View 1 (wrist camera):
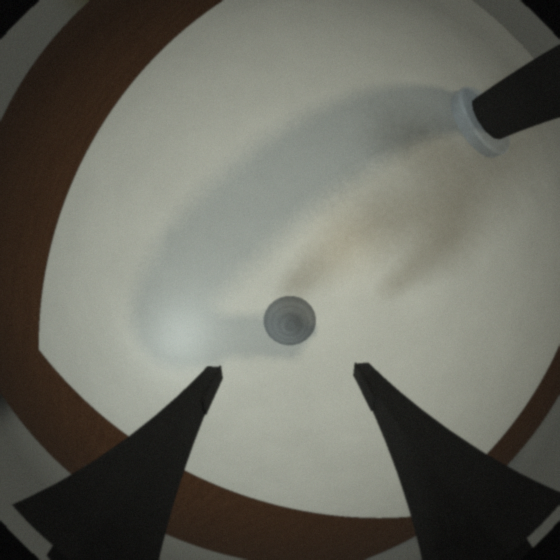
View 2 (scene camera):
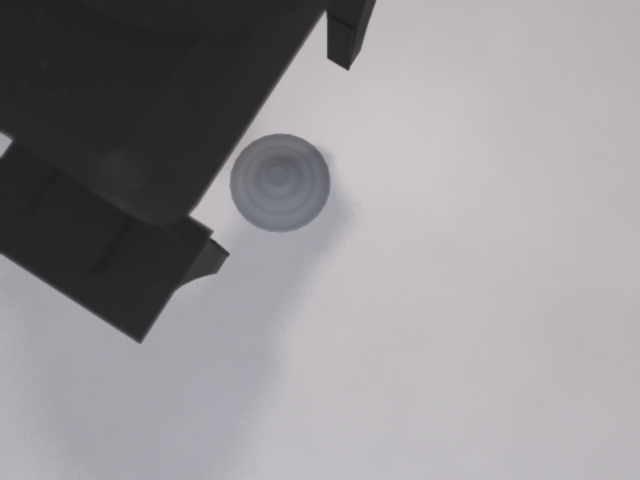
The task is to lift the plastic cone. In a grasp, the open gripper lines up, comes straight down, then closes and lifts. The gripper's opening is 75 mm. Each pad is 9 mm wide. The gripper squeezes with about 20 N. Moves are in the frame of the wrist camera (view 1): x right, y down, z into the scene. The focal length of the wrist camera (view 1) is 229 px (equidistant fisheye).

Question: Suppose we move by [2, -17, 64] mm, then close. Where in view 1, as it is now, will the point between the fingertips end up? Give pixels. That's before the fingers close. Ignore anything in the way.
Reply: [288, 322]

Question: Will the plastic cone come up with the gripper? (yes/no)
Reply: no

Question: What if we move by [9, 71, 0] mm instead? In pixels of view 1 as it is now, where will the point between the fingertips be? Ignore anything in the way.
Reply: [299, 462]

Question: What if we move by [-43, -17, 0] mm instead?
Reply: [211, 342]
